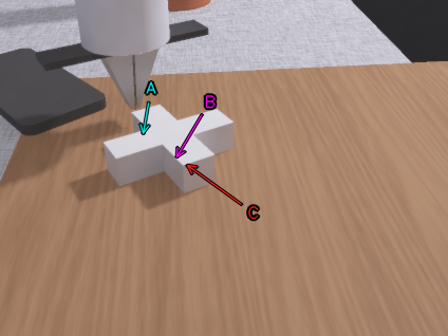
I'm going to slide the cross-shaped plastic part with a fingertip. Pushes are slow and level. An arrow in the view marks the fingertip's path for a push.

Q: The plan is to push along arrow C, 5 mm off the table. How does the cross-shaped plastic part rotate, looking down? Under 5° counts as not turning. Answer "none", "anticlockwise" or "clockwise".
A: none
